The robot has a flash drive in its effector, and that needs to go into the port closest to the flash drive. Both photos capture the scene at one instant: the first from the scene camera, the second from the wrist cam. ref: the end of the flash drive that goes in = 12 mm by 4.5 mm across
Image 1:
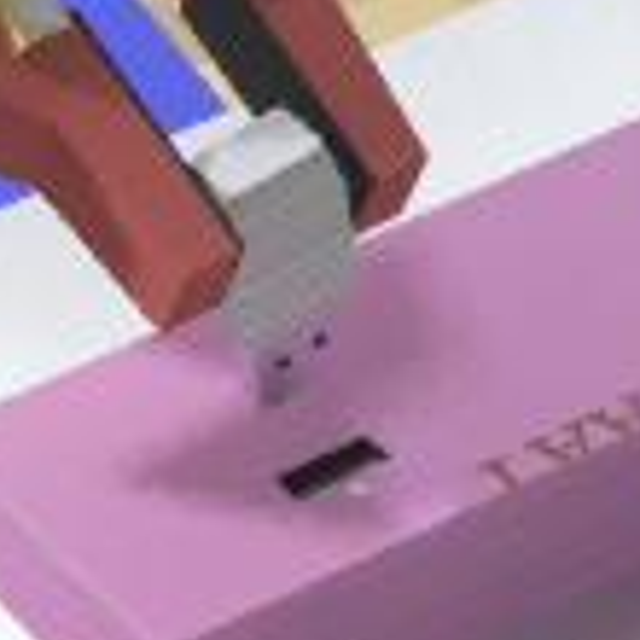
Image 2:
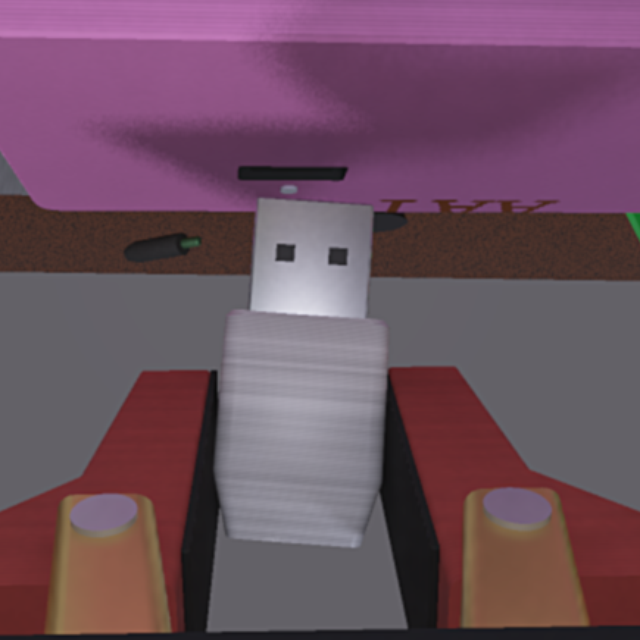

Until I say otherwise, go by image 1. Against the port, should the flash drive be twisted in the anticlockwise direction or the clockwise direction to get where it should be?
clockwise
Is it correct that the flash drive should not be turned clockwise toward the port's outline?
No
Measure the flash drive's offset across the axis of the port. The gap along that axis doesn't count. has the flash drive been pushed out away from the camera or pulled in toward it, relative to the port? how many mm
pushed out away from the camera, 8.2 mm
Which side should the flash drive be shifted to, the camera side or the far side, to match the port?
The camera side, 8.2 mm.
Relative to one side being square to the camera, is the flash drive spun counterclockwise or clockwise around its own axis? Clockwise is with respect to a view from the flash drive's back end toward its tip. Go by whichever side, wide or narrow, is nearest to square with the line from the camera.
Counterclockwise
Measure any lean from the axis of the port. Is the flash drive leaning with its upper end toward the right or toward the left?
Its upper end is leaning toward the left.
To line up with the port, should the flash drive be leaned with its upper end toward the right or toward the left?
Its upper end should be leaned toward the right.
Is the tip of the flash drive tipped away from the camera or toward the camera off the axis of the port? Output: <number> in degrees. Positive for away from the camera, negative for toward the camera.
6
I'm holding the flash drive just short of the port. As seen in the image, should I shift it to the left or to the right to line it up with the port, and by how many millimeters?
To the right, 2.8 mm
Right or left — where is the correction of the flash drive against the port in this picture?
Right
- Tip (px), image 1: [295, 378]
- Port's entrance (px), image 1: [332, 467]
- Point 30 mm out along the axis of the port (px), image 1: [304, 247]
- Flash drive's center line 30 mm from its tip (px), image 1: [259, 174]
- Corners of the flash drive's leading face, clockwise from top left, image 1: [239, 393], [325, 341], [350, 362], [264, 414]
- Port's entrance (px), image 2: [292, 173]
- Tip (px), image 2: [314, 204]
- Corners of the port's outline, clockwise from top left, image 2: [238, 165], [349, 166], [343, 180], [237, 180]
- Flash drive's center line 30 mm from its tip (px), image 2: [294, 502]
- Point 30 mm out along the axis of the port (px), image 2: [297, 440]
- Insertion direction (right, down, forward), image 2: [-0.01, -0.97, 0.26]
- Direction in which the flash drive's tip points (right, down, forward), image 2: [0.07, -0.98, 0.19]
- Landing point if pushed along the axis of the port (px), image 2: [313, 147]
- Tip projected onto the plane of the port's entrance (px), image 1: [301, 423]
